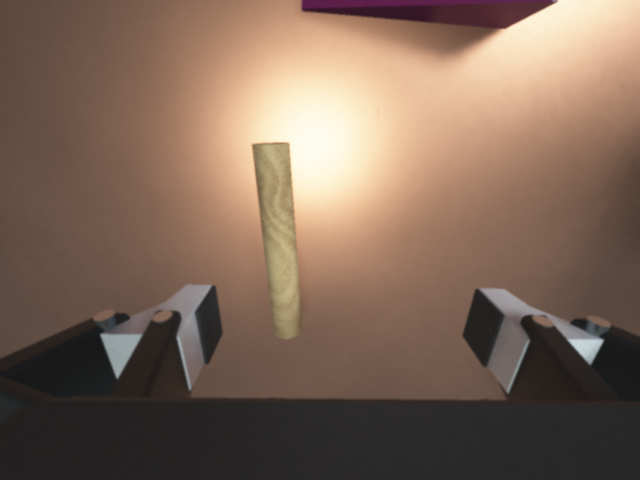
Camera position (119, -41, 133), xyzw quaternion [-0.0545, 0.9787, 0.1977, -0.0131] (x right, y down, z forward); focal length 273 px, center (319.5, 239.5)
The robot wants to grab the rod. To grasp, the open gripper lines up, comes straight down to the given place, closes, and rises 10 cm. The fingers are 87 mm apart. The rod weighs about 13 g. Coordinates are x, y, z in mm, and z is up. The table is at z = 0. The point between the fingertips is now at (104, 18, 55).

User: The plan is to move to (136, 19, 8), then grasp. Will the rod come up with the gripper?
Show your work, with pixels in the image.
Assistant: Open fingertips: (186, 247) and (359, 250)
Their height above the table: 8 mm
Way in: clear.
The fingers overlap it by 9 mm from their tips.
Width at the pads: 15 mm
Once gripped, the pads press on it head-on.
Weight: about 13 g
Center of mass: (280, 249), 0 mm horizontally from the middle of where it's gripped
The pads can hold that.
Answer: Yes

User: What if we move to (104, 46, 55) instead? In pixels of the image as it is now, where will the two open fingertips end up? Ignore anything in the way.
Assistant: (221, 370) and (444, 372)

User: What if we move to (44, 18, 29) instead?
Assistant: (374, 286) and (568, 288)

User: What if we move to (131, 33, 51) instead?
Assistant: (151, 329) and (379, 332)

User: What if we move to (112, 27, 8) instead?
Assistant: (234, 267) and (402, 269)

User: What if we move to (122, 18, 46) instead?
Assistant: (178, 290) and (408, 293)

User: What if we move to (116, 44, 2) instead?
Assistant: (230, 287) and (384, 289)

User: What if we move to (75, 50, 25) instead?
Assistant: (299, 330) and (473, 332)
